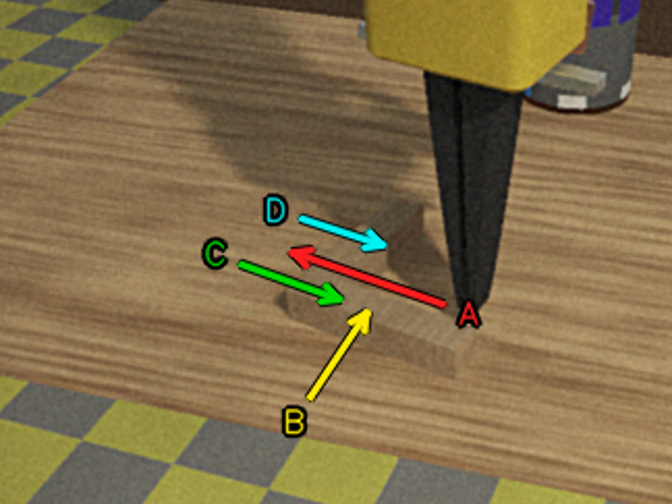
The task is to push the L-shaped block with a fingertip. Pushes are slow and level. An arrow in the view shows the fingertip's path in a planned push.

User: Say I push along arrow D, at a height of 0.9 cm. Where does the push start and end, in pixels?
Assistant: From [301, 218] to [382, 245]

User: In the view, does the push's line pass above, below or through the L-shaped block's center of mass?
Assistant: Above it

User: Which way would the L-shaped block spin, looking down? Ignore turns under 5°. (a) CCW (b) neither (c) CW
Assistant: c
